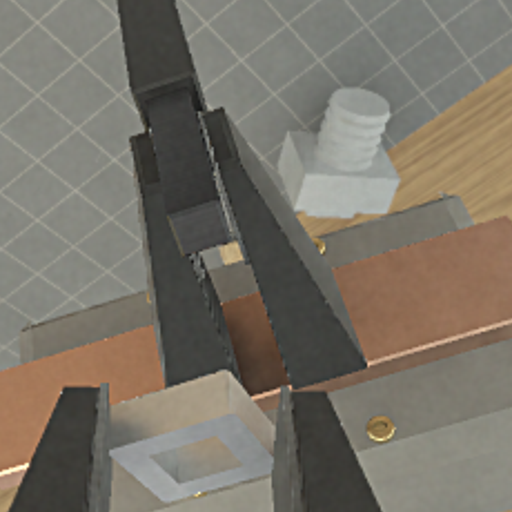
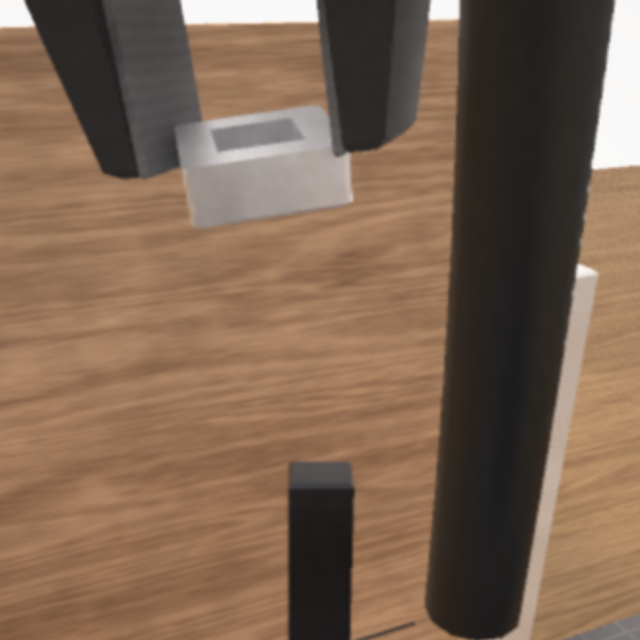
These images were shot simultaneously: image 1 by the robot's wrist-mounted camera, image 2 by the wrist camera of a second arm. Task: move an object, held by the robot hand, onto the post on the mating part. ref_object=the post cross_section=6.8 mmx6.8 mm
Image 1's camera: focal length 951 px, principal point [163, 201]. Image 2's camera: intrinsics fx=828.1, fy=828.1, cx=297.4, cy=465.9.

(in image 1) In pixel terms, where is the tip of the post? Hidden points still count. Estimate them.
[200, 230]
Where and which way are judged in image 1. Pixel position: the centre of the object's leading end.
[192, 416]
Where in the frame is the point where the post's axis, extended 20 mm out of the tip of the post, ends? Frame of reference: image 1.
[223, 332]
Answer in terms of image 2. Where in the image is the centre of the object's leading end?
[263, 192]
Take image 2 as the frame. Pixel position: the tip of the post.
[320, 471]
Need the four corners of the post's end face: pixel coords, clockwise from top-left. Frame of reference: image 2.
[292, 461], [347, 461], [349, 482], [292, 482]
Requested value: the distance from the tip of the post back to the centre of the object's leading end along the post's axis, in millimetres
27.9
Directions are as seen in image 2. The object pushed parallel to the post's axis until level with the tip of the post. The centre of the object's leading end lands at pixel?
[267, 481]
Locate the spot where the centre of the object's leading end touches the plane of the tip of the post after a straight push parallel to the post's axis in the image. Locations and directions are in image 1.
[166, 260]
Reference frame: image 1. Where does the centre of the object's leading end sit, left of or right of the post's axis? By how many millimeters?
5.0 mm left
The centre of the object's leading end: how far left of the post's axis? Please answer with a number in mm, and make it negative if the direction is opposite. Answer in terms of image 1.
5.0
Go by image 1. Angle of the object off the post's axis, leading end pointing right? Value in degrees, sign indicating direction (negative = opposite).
3
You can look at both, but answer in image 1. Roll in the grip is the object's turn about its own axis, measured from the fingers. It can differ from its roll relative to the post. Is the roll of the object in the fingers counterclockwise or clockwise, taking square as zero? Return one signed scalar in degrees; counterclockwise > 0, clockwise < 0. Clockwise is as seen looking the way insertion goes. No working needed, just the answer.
25
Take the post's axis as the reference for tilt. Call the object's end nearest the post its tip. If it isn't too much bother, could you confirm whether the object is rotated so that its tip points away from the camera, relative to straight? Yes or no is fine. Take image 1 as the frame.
No
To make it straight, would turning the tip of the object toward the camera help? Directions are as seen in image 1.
No
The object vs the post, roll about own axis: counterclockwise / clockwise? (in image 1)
Counterclockwise
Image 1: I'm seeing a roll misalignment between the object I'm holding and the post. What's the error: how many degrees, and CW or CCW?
9° CCW
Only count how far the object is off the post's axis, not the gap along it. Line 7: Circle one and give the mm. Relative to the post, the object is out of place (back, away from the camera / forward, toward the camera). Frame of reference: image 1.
Back, away from the camera, 3.4 mm
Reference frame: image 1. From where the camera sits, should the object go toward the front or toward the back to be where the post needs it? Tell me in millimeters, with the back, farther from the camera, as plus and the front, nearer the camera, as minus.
-3.4 mm
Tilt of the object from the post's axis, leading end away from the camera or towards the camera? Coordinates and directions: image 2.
Away
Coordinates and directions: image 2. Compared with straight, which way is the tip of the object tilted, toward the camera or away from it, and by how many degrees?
Away from the camera, 15°
